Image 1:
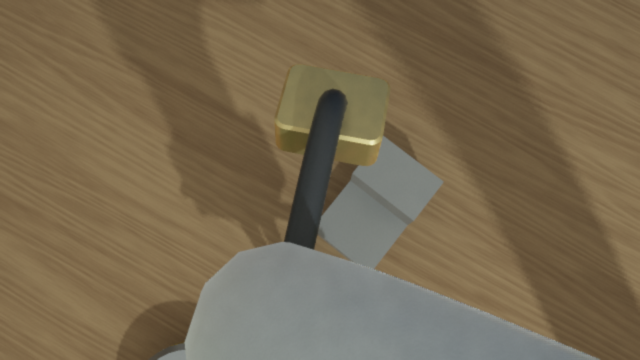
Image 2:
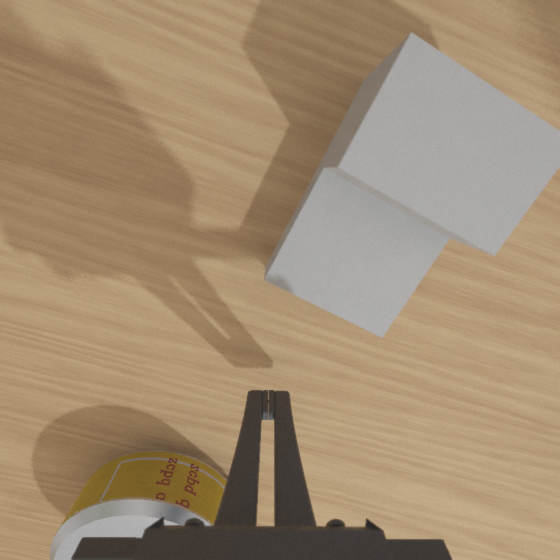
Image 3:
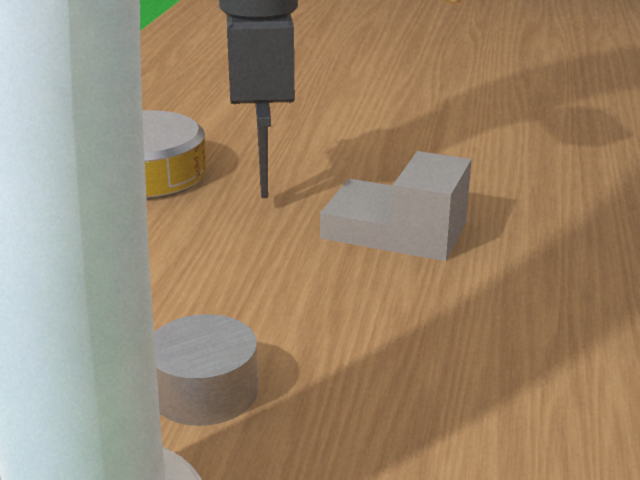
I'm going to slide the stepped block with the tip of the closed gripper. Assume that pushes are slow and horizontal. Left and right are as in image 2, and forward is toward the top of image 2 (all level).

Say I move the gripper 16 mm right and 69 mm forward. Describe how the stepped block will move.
It slides, and turns clockwise by about 10° (seen from above).
